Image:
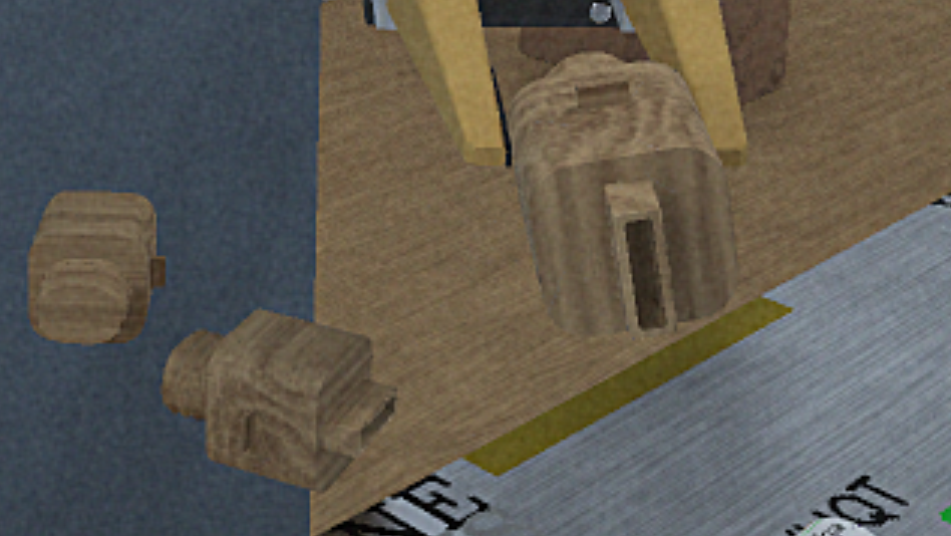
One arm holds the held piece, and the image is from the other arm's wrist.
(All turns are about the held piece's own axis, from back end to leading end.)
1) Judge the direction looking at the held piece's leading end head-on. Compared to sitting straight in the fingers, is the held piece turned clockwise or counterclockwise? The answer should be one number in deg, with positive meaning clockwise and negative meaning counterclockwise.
-12
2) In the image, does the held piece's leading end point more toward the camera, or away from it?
toward
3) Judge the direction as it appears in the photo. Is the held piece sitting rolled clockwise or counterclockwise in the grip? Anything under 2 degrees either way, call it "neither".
counterclockwise
